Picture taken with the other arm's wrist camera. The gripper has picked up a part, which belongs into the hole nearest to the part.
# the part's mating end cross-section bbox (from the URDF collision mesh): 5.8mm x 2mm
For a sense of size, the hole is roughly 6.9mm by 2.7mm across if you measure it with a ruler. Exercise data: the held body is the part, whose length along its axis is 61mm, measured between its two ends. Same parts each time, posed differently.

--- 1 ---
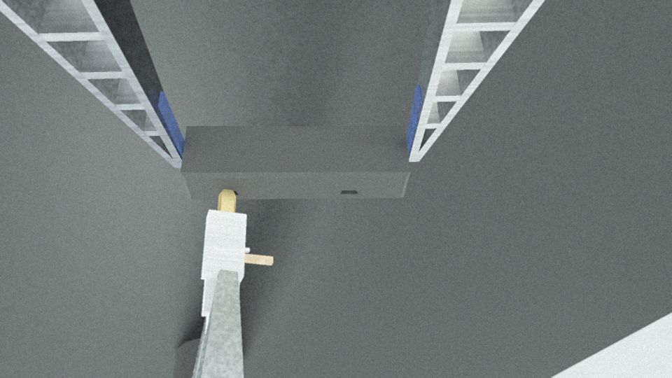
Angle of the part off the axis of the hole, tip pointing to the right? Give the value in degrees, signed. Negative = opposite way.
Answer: -1
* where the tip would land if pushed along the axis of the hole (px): [228, 188]
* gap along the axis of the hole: 0.8 mm

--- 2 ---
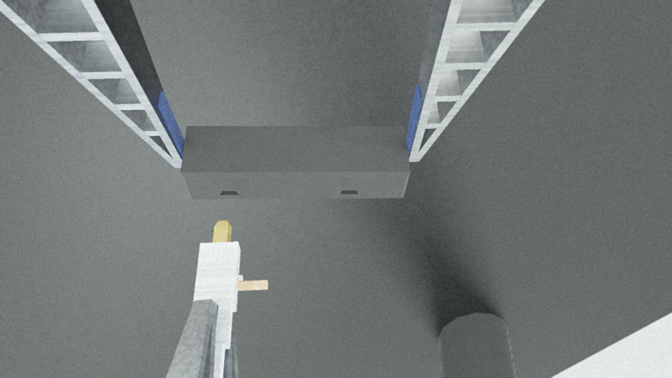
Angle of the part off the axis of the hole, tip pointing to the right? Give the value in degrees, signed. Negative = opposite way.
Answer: 0
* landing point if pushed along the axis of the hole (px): [225, 196]
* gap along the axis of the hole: 10.2 mm

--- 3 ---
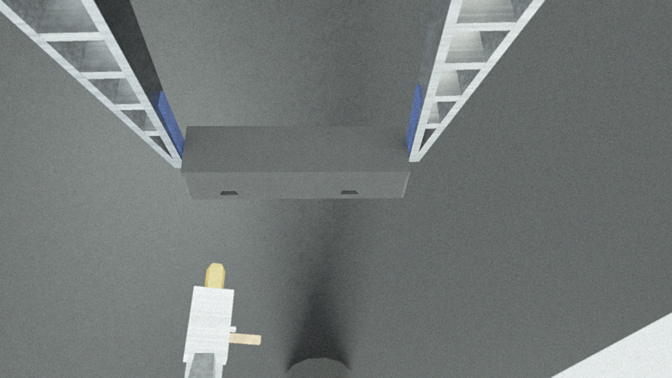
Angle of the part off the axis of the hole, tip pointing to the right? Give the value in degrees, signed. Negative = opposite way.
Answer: 2
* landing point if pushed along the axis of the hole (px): [222, 198]
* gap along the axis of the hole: 25.1 mm

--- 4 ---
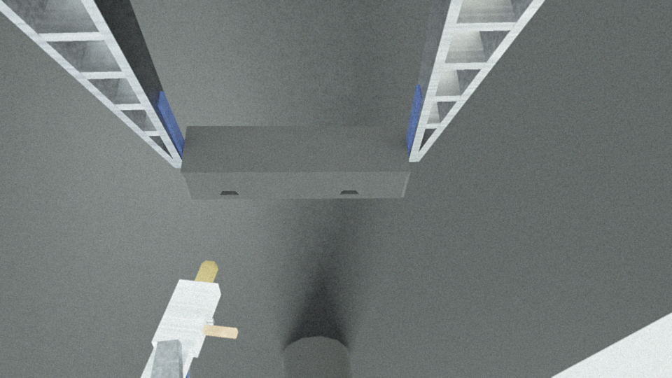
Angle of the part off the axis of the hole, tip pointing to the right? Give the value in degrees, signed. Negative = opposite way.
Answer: 13
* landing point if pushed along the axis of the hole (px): [216, 193]
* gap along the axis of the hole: 26.0 mm

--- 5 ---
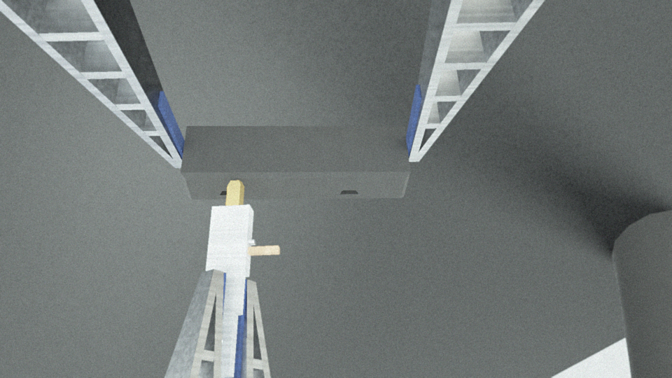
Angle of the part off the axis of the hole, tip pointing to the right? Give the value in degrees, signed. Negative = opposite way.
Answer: 0
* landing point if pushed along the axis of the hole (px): [235, 177]
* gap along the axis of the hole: 1.4 mm

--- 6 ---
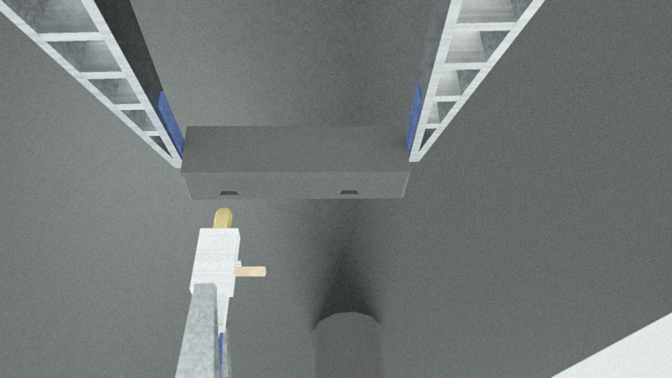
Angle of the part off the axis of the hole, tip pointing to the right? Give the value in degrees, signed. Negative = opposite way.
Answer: 3
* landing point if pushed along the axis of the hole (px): [225, 193]
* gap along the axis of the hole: 6.4 mm

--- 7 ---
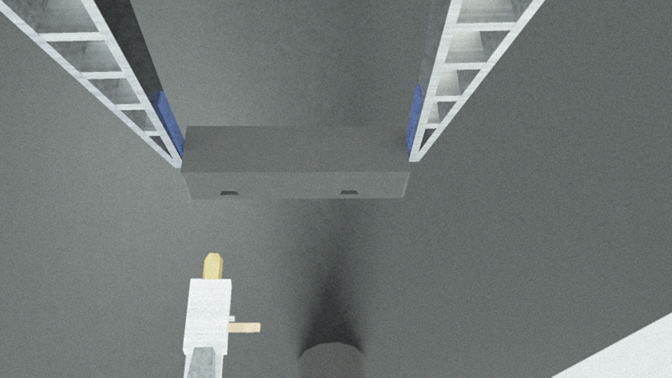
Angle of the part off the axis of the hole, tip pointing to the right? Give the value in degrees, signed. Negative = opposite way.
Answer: 0
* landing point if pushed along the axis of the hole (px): [219, 195]
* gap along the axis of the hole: 22.4 mm

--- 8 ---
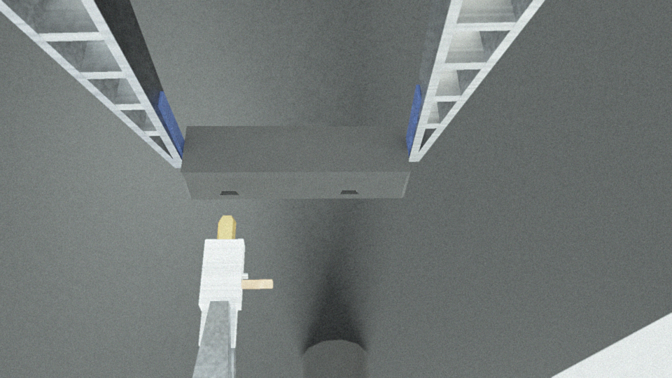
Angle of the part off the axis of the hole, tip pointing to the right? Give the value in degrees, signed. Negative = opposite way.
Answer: 0
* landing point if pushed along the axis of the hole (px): [229, 193]
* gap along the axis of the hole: 9.2 mm
